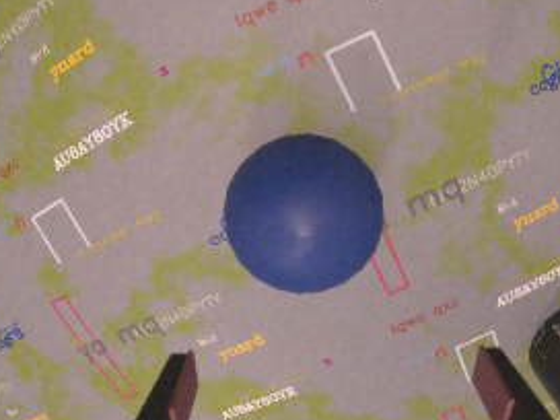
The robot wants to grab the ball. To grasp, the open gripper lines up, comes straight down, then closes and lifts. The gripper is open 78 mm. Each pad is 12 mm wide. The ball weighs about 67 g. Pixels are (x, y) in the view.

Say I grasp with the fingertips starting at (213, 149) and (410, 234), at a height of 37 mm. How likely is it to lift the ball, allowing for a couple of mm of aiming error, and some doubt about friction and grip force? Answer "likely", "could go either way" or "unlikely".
likely
